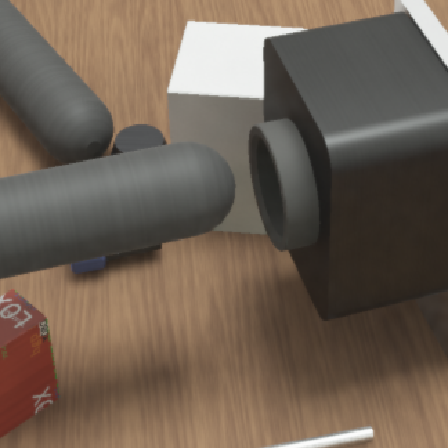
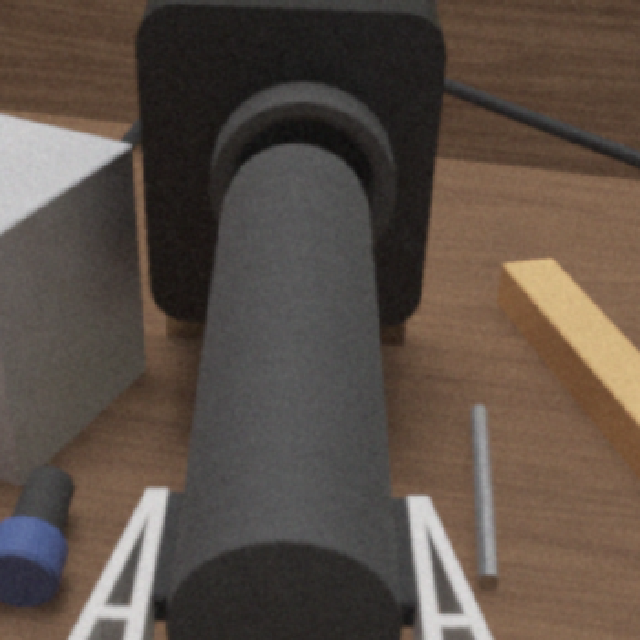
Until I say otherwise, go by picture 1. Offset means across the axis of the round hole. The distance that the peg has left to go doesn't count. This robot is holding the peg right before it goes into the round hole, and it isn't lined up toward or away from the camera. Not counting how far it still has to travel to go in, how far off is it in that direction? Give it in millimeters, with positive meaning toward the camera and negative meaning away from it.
+2.7 mm
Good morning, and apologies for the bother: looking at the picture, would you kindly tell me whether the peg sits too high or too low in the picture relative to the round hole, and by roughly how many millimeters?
Too high, by 5.1 mm
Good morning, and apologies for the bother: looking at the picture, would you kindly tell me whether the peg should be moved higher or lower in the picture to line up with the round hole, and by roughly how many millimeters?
Lower, by 5.1 mm
